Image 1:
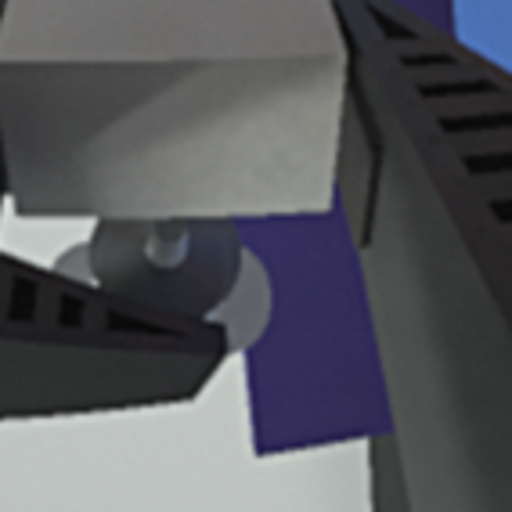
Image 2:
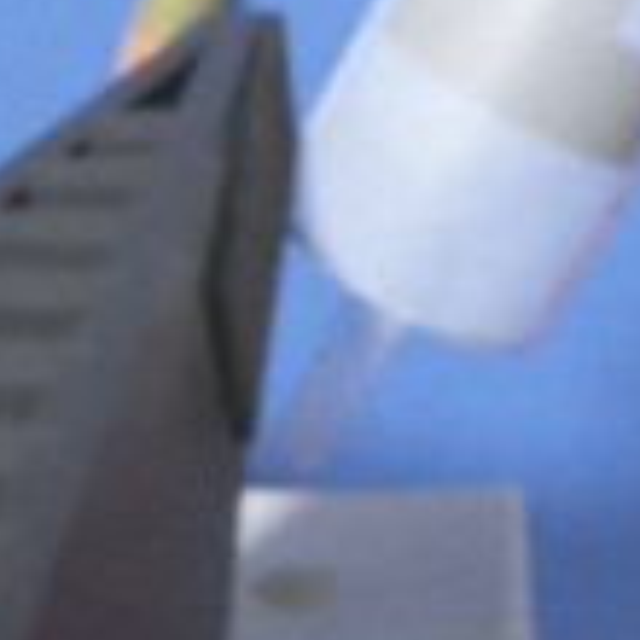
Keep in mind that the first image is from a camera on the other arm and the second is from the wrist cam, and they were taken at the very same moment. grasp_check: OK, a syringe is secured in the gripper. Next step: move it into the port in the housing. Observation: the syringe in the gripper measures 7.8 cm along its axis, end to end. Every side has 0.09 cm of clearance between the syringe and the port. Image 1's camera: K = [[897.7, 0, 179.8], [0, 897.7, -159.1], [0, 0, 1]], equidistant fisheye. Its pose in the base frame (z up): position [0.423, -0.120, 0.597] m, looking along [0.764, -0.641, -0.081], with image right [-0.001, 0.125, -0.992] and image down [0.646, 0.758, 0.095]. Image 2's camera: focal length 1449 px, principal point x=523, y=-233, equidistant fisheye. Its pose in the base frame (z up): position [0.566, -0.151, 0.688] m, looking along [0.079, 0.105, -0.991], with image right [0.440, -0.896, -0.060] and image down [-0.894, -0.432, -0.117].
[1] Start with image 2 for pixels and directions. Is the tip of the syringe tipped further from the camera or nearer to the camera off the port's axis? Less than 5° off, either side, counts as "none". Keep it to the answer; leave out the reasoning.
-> Further

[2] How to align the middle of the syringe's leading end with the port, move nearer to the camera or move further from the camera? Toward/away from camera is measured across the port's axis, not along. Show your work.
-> Image 2: tip at x=292, y=455, port at x=297, y=587
Image 1: tip at x=170, y=227, port at x=153, y=167
Let g be the gap along the axis, d the offset away from image 2's camera, and s the offset to the right in image 2
s ≈ 0.6 mm
In image 2 it looks 9.3 mm out along the axis: 0.89 g + 0.46 d = 9.3
In image 1 it looks 1.6 mm across the axis (right is positive): 0.98 d + 0.19 s = 1.6
Solving: g = 9.7 mm, d = 1.5 mm
Answer: Nearer

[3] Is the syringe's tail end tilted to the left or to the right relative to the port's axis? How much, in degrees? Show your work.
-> Tip at x=292, y=455
30 mm back along its center line: x=509, y=89
If it were straight, that would be at x=261, y=25
The difference has a component of 239.8 px to the right
At about 15.5 px/mm, that's 239.8 / 15.5 = 15.5 mm
Its tail end leans asin(15.5 / 30) = 31° that way, so its tip points to the left
Answer: Right, 31°

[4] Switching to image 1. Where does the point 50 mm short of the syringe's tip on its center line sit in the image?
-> x=158, y=289

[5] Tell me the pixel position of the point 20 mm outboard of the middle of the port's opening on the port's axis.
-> x=158, y=286

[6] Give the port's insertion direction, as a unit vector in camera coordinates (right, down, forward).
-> [-0.01, -0.93, -0.36]

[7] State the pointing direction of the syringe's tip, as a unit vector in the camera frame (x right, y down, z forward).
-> [0.05, -0.60, -0.80]

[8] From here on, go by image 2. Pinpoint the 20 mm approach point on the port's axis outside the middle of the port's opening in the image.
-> x=272, y=322

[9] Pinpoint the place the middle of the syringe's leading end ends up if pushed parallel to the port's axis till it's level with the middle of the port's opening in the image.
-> x=304, y=577

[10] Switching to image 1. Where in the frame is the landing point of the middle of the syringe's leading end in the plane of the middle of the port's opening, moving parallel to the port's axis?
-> x=168, y=165

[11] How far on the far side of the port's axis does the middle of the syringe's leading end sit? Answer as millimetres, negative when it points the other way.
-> 0.3
